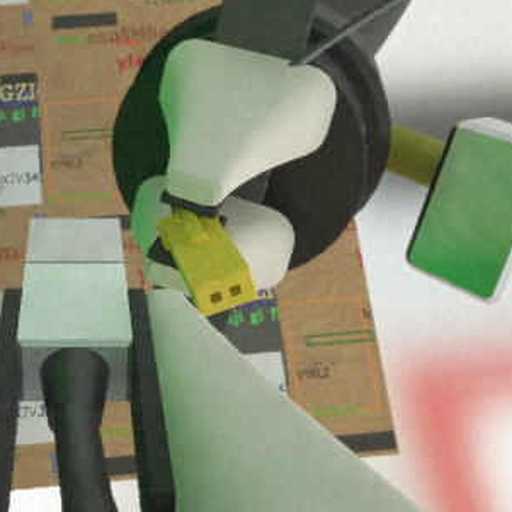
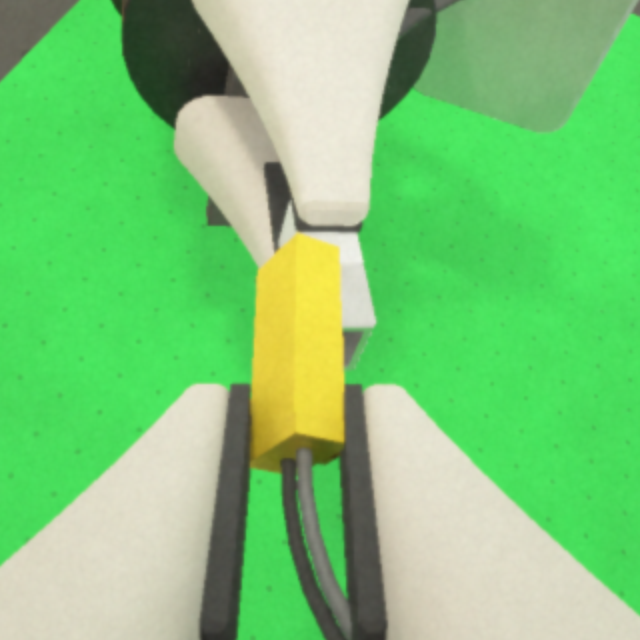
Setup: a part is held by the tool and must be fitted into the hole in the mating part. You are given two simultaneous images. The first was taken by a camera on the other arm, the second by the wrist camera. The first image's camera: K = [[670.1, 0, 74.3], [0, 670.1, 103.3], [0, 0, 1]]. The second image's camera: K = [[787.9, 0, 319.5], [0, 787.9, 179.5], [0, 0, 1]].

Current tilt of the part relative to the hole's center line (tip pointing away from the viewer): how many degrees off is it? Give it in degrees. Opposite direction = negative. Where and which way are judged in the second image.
-3
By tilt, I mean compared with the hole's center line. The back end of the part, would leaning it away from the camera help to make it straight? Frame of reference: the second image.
No
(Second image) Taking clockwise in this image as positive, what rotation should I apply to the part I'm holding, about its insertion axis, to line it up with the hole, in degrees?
-19°
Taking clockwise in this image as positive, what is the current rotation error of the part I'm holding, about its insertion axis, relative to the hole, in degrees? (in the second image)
+19°
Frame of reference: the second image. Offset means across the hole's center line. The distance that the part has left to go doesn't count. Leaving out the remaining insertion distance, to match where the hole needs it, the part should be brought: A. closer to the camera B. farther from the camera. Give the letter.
B
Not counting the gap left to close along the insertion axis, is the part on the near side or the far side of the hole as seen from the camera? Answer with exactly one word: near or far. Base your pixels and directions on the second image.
near
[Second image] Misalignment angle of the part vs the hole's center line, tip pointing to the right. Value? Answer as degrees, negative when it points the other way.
8
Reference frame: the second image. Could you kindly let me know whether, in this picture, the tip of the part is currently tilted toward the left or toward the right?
The tip is tilted toward the right.
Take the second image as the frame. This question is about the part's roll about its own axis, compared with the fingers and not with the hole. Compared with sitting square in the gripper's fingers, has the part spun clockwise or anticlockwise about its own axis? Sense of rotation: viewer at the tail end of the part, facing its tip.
Clockwise
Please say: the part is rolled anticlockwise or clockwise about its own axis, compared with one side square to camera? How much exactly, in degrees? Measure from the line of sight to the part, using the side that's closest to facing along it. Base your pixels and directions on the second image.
29 degrees clockwise
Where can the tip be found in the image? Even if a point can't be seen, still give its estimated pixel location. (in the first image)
[225, 294]
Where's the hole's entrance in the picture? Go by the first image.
[74, 243]
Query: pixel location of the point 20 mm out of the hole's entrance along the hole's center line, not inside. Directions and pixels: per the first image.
[74, 173]
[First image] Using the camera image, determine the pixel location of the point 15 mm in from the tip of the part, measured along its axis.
[198, 245]
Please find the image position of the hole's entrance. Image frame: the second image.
[335, 350]
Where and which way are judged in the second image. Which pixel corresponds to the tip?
[298, 256]
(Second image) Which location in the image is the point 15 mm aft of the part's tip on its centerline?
[296, 382]
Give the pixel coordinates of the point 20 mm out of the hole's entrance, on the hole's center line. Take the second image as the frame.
[360, 496]
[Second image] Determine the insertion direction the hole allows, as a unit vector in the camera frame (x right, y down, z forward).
[-0.14, -0.73, 0.66]
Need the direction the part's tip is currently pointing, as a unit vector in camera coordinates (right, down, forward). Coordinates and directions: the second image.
[-0.01, -0.78, 0.62]
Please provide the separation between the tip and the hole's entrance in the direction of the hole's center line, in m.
0.0011
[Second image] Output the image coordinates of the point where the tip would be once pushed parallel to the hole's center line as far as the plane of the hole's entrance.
[296, 249]
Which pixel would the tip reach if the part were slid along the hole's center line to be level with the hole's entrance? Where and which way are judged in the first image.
[227, 299]
